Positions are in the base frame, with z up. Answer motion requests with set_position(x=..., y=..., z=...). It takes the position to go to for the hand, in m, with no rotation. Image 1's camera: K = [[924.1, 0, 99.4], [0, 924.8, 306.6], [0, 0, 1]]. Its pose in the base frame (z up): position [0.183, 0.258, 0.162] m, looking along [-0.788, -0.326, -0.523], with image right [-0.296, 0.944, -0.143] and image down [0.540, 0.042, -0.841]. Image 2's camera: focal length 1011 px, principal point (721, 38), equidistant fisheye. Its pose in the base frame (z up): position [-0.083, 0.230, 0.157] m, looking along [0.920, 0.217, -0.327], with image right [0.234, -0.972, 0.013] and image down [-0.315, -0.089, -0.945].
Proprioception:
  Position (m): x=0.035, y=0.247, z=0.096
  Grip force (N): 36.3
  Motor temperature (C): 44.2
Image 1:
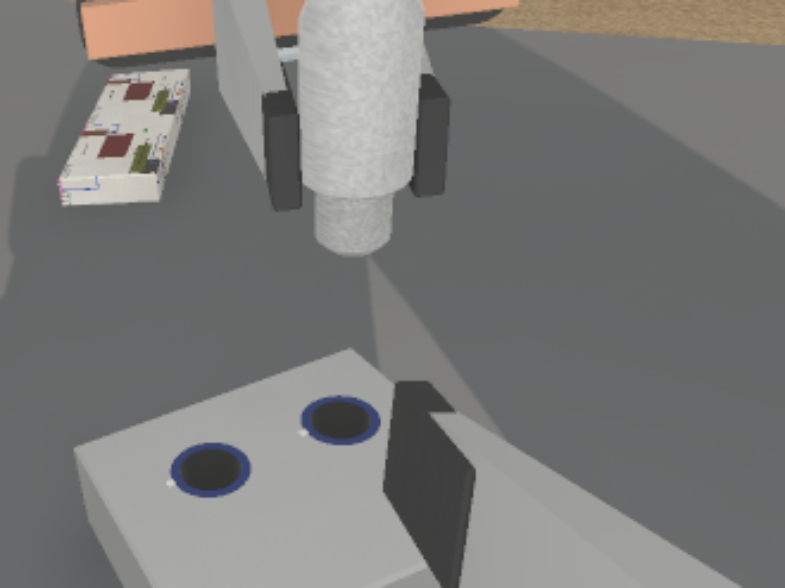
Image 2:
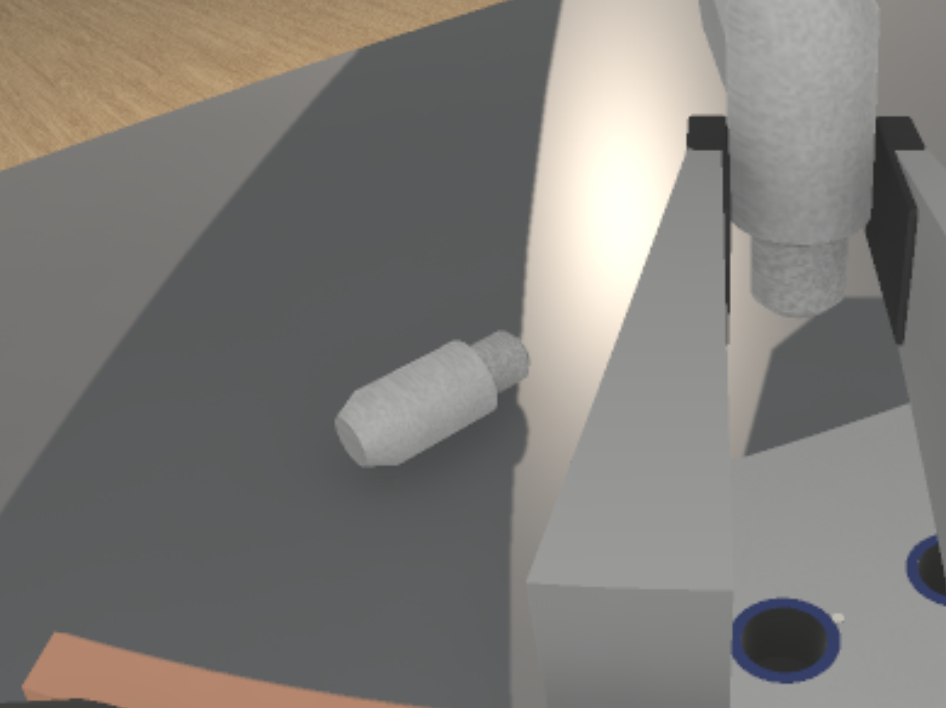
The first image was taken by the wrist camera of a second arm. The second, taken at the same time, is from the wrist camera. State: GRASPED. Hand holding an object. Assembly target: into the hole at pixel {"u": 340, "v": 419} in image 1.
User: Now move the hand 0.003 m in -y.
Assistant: set_position(x=0.035, y=0.244, z=0.096)
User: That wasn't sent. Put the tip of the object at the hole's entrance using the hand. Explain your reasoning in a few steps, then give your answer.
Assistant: Now at x=0.035, y=0.247, z=0.096
Move by x=-0.016, y=-0.004, z=-0.054
x: 0.035 - 0.016 = 0.019
y: 0.247 - 0.004 = 0.243
z: 0.096 - 0.054 = 0.042
Final answer: set_position(x=0.019, y=0.243, z=0.042)
